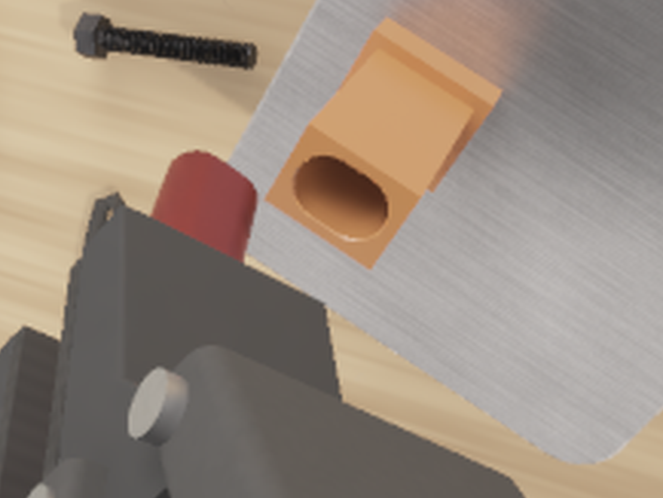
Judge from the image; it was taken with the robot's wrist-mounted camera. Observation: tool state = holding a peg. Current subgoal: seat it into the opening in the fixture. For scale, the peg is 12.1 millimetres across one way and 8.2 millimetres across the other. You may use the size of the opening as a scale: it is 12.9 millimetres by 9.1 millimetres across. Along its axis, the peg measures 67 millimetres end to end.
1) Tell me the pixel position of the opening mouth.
(340, 198)

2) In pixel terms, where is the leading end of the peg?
(213, 186)

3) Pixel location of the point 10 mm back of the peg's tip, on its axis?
(199, 231)

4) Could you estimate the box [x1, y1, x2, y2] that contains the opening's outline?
[293, 157, 387, 239]

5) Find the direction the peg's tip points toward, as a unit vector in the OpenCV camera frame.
[0.16, -0.59, 0.79]

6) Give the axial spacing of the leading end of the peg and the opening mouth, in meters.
0.0092

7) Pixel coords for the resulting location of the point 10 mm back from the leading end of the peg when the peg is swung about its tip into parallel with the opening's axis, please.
(179, 220)

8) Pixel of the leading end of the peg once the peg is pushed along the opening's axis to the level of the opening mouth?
(240, 159)

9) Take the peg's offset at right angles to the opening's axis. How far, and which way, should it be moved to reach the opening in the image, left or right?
13.6 mm right

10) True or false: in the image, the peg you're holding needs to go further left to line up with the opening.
False

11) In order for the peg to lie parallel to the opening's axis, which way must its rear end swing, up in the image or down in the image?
Up

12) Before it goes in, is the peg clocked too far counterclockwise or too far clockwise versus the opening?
clockwise

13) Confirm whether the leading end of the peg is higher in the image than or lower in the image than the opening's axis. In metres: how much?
0.0031 m higher

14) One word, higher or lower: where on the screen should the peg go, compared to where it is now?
lower

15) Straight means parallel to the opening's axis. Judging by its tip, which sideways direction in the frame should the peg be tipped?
Right

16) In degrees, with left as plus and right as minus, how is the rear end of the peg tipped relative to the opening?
-13.2°

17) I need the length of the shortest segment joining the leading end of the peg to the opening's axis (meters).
0.0139
